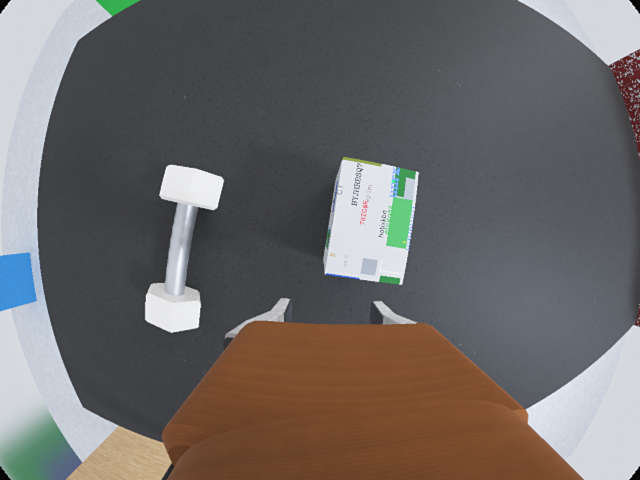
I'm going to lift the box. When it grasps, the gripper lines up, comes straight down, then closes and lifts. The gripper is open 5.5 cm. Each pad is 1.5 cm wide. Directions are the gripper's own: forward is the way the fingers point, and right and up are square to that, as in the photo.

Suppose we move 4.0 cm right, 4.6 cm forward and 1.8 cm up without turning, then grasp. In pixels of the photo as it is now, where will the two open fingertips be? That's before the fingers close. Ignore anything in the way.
(344, 274) and (404, 275)

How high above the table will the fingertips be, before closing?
5.8 cm

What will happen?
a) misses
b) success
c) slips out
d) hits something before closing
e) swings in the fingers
d

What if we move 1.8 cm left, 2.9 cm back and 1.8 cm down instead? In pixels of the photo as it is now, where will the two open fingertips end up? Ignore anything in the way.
(257, 348) and (347, 353)

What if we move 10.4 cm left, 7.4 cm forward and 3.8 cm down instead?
(206, 311) and (253, 317)

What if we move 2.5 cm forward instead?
(295, 299) and (363, 301)

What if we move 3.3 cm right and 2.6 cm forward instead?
(336, 300) and (402, 300)
